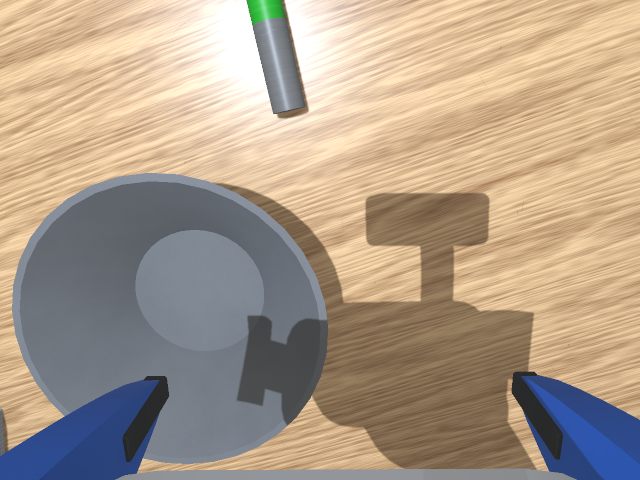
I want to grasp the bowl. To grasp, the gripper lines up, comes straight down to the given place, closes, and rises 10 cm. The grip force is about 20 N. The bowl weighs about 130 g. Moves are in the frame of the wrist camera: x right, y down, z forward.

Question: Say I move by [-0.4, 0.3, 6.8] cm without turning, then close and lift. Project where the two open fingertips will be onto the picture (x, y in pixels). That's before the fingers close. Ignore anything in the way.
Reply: [210, 344] and [440, 341]

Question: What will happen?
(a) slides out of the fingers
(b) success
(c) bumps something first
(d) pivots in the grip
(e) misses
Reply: d

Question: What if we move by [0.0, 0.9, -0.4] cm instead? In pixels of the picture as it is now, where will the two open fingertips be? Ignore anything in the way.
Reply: [164, 418] and [516, 415]

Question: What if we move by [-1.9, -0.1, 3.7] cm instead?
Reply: [154, 353] and [423, 349]
